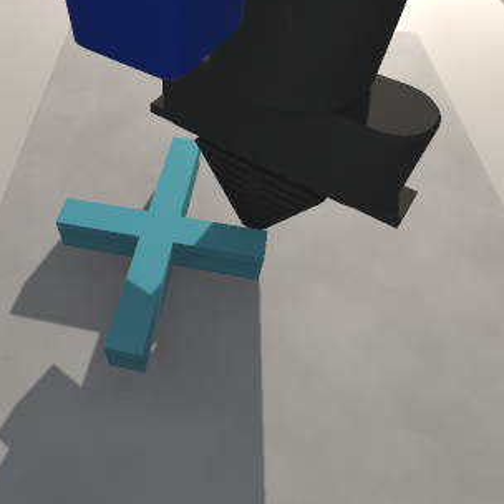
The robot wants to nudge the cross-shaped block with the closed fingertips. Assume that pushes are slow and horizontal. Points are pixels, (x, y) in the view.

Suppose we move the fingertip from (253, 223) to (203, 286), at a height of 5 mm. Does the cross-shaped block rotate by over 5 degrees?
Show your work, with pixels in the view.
In the view, it goes mostly down.
The center of mass is at (161, 238). Projected to the push's height, it's at (161, 243).
The push's line passes right of the center of mass.
Pushing down, right of the center of mass, turns it clockwise.
Answer: Yes.
